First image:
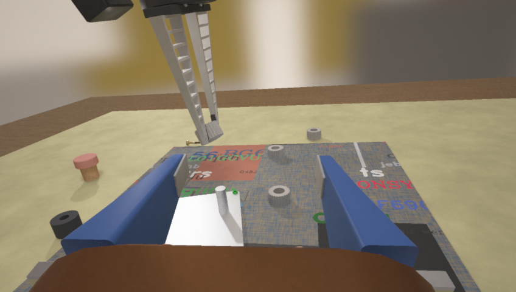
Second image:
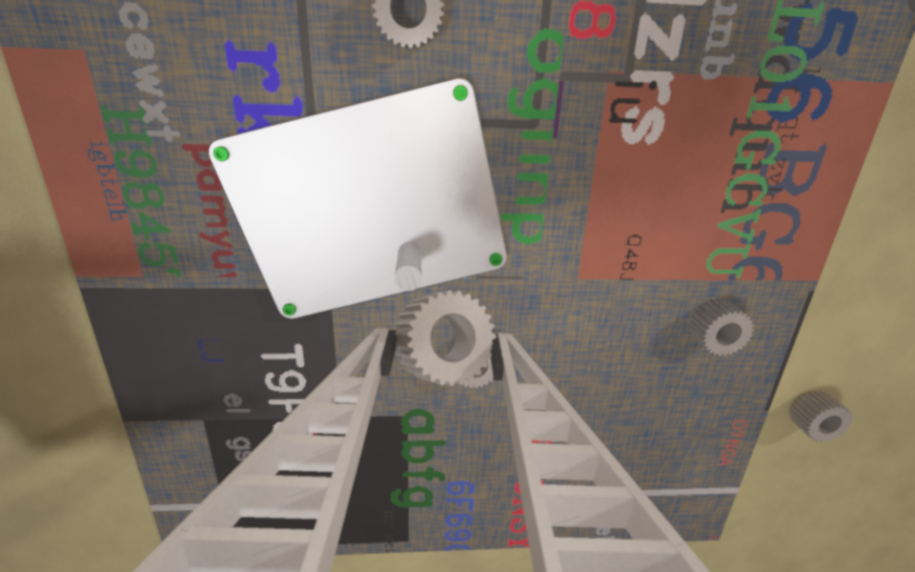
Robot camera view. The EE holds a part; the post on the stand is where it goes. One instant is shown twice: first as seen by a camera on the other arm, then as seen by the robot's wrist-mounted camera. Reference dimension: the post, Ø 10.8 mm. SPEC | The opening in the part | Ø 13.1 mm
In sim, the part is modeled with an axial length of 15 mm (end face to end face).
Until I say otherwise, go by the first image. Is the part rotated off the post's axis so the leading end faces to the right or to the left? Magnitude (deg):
20 degrees right
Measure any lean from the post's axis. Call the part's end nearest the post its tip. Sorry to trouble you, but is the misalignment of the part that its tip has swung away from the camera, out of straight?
No
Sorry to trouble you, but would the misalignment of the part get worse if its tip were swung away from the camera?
No
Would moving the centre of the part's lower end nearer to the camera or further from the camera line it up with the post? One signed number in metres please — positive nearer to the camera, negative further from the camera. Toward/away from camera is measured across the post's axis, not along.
+0.0099
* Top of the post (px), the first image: x=220, y=188
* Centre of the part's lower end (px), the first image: x=212, y=139
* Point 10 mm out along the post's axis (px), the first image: x=218, y=180
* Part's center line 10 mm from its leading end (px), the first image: x=207, y=130
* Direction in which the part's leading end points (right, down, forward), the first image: [0.49, 0.87, -0.06]
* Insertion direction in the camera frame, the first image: [0.09, 0.92, 0.37]
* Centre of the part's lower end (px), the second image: x=434, y=337
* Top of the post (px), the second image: x=408, y=278
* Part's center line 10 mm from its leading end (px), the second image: x=446, y=337
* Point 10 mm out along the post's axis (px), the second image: x=407, y=289
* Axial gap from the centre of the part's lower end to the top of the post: 0.0512 m
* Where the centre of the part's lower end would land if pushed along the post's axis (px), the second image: x=431, y=271
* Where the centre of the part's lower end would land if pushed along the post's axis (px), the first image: x=219, y=183
